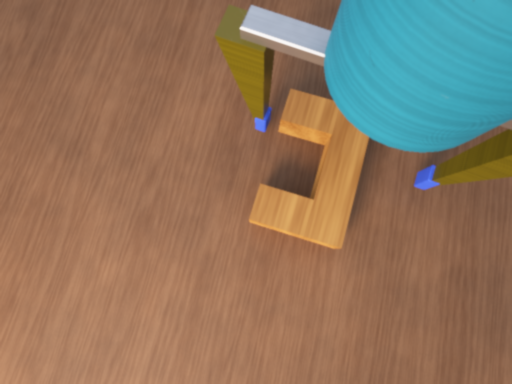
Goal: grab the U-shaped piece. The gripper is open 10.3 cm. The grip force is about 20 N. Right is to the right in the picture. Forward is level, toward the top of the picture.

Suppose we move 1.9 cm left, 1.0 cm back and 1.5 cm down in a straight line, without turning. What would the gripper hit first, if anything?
The table
